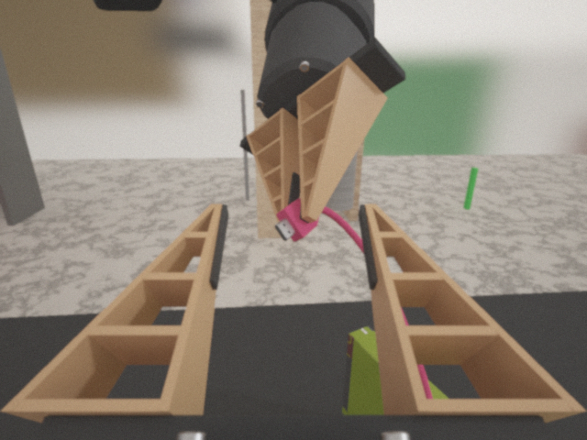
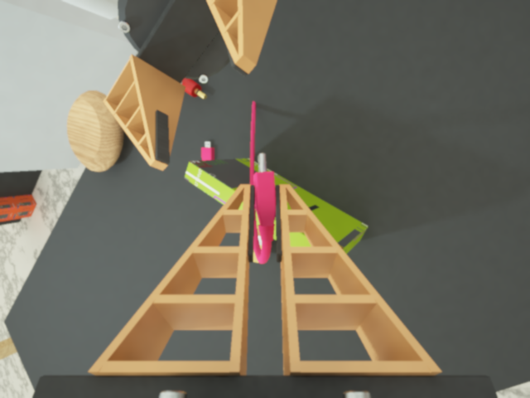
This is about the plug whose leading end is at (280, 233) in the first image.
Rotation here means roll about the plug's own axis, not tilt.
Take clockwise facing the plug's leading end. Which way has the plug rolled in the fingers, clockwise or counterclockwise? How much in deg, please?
6° counterclockwise
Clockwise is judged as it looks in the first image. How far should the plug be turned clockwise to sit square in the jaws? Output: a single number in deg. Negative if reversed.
6
